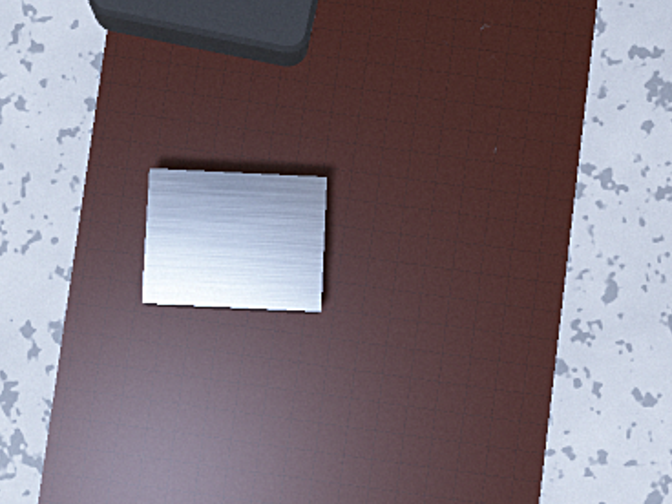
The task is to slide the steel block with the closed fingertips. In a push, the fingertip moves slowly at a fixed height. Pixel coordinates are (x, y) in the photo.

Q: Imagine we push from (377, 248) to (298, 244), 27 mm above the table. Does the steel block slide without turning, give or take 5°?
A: Yes.
